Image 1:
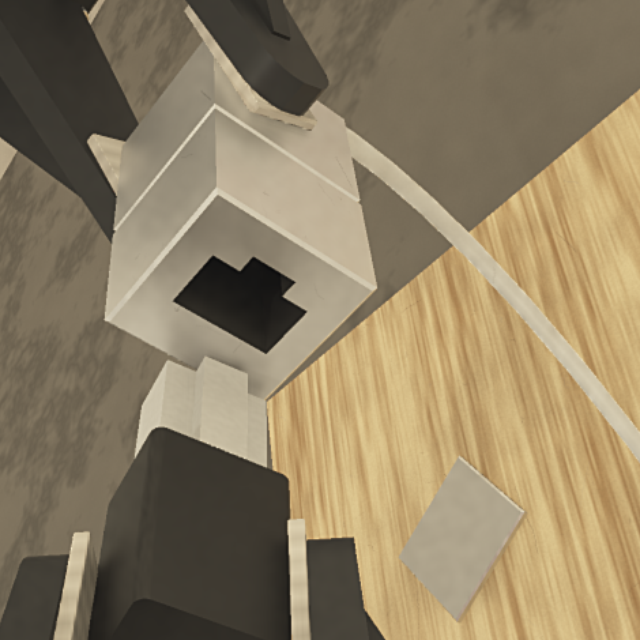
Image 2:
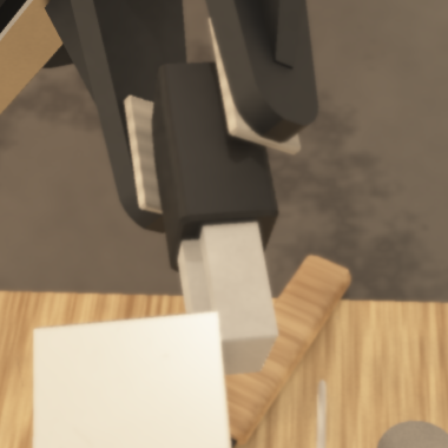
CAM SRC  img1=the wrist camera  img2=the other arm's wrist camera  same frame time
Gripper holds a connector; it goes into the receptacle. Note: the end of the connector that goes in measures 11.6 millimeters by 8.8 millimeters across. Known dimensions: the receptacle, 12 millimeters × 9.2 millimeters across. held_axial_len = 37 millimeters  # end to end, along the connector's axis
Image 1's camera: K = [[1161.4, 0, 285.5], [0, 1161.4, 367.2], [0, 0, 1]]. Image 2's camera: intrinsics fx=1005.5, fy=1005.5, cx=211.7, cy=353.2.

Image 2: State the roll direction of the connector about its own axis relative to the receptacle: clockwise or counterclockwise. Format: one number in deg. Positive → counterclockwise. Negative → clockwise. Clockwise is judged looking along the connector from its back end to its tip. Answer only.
+10

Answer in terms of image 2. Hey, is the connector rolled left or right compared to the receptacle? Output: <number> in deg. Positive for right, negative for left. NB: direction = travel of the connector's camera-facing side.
+10

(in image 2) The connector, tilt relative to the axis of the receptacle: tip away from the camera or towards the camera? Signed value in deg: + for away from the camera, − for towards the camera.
+6

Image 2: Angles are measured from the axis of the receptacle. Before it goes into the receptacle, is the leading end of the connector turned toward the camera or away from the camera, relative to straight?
away

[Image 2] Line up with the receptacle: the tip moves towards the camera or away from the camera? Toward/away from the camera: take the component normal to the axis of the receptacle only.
Towards

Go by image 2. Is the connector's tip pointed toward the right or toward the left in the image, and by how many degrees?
Toward the right, 4°

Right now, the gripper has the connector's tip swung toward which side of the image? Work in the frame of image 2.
Right
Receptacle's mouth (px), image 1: (240, 306)
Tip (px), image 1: (204, 402)
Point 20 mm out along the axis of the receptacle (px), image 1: (246, 443)
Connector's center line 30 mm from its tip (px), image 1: (191, 604)
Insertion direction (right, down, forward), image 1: [-0.06, -0.65, 0.76]
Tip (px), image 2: (242, 357)
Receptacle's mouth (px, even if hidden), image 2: (137, 358)
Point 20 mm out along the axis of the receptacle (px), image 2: (130, 213)
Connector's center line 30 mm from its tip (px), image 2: (205, 142)
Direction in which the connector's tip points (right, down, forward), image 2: [0.15, 0.92, -0.35]
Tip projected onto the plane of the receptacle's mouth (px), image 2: (243, 364)
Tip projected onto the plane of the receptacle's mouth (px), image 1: (204, 396)
